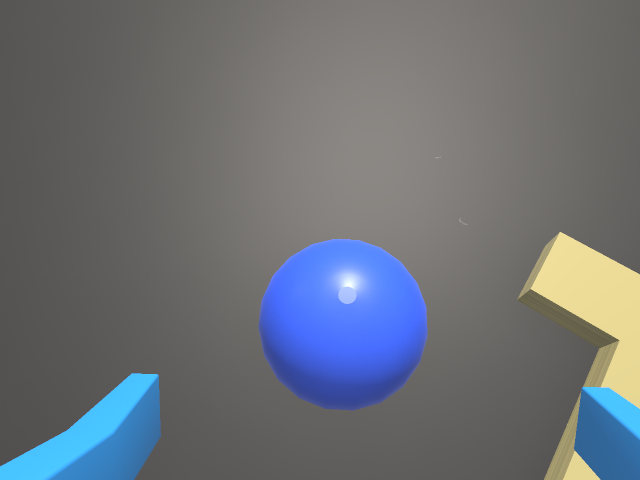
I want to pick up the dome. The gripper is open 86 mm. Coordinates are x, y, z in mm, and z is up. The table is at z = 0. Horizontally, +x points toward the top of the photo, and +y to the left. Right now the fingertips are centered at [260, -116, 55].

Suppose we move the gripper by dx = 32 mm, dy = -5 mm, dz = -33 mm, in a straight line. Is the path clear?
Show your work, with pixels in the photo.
Path of the gripper's tip: [368, 412] to [367, 308]
Height above the table: 55 mm to 22 mm
Nothing is in the way.
Answer: Yes.
